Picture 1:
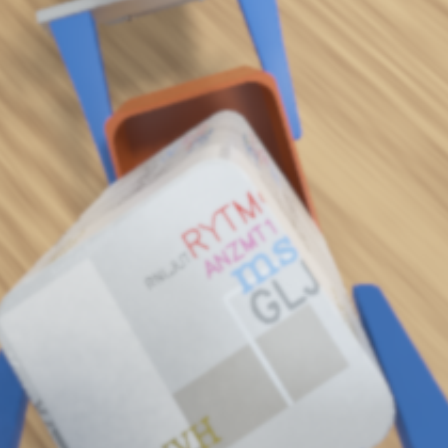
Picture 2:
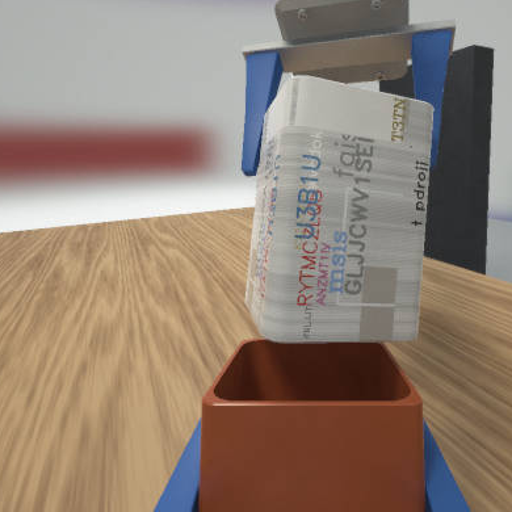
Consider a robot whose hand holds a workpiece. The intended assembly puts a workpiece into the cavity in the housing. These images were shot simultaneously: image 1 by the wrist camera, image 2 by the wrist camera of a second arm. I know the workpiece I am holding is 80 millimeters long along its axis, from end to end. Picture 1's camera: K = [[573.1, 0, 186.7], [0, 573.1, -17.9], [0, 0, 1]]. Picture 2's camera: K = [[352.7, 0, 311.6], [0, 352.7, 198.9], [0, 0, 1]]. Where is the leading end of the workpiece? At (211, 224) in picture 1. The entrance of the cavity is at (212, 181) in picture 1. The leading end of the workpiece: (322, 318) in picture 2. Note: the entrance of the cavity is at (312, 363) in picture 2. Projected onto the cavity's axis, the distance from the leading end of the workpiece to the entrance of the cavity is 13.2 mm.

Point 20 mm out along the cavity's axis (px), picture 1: (215, 198)
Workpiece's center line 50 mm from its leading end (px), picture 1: (199, 292)
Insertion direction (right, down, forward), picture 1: [-0.01, 0.10, 0.99]
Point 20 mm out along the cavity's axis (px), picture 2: (312, 304)
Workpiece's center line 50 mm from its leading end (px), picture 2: (333, 187)
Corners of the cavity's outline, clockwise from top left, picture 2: (245, 339), (378, 339), (418, 401), (205, 401)
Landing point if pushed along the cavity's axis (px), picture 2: (322, 355)
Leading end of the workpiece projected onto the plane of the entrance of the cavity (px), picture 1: (209, 211)

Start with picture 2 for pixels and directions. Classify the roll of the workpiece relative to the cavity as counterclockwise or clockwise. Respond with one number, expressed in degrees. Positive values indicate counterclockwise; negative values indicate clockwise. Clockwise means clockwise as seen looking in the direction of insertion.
+17.9

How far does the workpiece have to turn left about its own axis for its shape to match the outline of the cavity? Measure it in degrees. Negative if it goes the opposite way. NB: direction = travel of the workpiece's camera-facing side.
+17.9

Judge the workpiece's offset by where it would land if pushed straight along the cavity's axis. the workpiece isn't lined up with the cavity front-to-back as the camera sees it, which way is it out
back, away from the camera

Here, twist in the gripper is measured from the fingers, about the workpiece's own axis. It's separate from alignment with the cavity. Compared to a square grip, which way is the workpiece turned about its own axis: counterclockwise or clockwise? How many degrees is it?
Counterclockwise, 30.6°

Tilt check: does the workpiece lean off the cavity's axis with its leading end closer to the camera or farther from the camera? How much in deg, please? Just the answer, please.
Farther, 2.1°

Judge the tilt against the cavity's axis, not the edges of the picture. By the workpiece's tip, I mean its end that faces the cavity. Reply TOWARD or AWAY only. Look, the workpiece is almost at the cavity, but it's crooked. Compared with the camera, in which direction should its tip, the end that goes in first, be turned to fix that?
TOWARD

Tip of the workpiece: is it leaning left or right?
Left.

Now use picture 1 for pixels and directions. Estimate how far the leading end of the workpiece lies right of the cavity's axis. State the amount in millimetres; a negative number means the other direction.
-1.1

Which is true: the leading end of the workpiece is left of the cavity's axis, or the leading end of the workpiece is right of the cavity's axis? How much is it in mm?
Left, 1.1 mm
